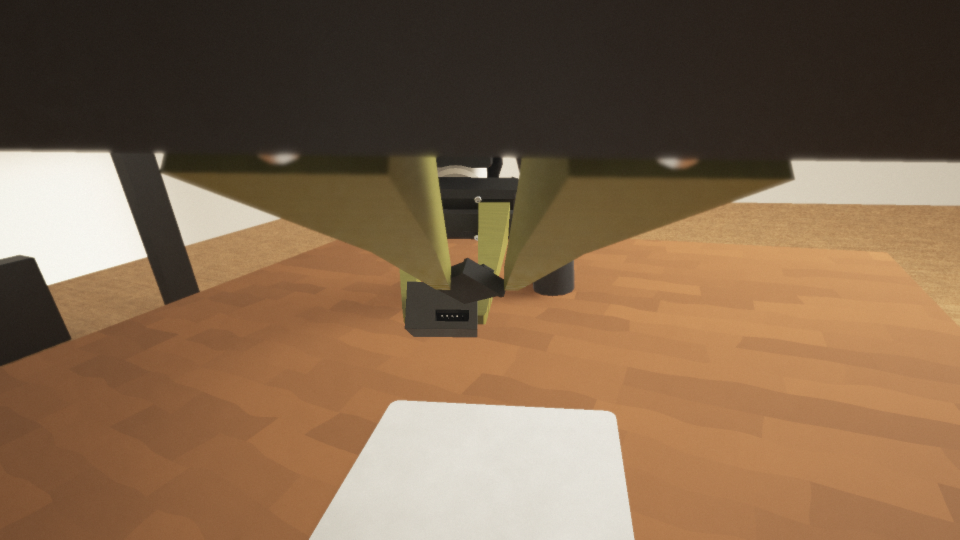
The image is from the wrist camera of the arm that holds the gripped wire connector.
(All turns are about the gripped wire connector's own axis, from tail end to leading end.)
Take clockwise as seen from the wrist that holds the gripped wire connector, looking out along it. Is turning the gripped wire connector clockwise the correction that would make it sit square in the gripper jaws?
no

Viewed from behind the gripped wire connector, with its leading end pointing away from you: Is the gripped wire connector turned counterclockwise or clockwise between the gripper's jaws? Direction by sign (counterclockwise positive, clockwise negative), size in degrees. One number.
-20

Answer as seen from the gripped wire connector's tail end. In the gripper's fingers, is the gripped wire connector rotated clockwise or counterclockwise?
clockwise

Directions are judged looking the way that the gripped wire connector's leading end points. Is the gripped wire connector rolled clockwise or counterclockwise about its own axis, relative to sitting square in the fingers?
clockwise
